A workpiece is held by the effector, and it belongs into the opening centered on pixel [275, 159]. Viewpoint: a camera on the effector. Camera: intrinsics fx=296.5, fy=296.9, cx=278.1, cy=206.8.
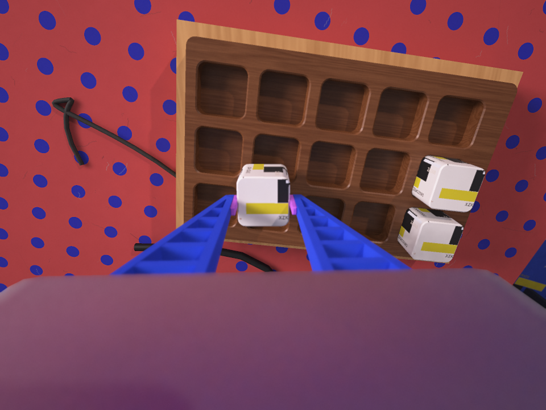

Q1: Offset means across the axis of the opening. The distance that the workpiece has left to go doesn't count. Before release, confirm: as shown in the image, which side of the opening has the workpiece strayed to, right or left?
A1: Left

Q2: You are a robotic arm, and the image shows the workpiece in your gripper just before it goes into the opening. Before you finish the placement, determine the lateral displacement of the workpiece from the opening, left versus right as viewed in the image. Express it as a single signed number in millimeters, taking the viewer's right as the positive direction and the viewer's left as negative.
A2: -7 mm

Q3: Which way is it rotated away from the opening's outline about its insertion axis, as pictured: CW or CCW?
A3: CCW

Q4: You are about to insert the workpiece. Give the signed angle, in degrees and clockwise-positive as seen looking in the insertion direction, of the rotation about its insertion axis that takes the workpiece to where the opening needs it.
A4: +7°

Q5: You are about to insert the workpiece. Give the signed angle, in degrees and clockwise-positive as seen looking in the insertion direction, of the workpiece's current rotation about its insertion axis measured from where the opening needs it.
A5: -7°

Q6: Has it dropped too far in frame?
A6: Yes

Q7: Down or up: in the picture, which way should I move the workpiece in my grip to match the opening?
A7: up
